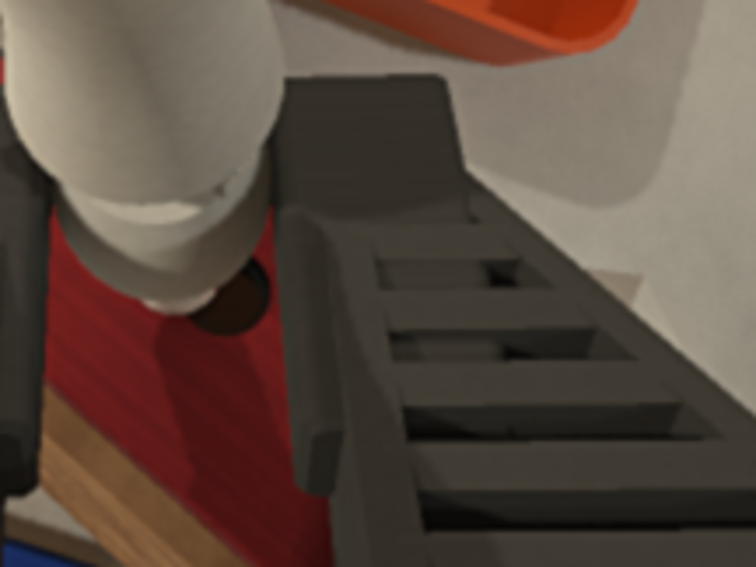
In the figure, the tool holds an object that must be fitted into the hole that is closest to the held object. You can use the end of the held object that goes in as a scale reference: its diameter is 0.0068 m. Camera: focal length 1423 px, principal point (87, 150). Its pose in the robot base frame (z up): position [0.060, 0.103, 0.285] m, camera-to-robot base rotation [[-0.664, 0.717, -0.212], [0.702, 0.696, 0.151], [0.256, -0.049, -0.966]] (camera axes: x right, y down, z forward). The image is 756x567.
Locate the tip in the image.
(174, 269)
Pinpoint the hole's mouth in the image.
(224, 291)
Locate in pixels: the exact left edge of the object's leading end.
(128, 270)
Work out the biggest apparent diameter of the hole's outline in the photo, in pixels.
93
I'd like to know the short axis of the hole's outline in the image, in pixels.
90
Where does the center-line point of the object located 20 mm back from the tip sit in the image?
(162, 191)
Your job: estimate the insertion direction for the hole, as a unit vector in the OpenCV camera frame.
[0.05, 0.33, 0.94]
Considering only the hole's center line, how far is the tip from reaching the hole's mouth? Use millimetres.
Hard to tell when looking along the axis: about 3 to 15 mm. A side view would settle it.
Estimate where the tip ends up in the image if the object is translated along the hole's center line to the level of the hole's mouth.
(174, 286)
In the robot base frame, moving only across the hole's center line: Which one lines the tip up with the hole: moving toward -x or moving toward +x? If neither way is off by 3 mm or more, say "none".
none
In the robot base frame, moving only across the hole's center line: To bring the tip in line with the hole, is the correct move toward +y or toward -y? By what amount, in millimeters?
2.9 mm +y
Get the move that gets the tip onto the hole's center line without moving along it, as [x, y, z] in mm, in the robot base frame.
[-2.2, 2.9, 1.3]
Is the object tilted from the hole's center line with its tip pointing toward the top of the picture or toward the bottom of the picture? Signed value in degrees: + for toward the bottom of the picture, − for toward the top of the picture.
-1
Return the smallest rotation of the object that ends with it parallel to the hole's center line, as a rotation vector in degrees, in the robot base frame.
[-1, -2, -1]
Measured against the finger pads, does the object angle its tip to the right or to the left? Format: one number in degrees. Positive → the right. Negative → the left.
2
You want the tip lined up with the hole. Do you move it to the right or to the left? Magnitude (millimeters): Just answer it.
3.8 mm right
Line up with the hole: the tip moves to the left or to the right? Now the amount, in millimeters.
3.8 mm right
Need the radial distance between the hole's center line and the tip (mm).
3.9
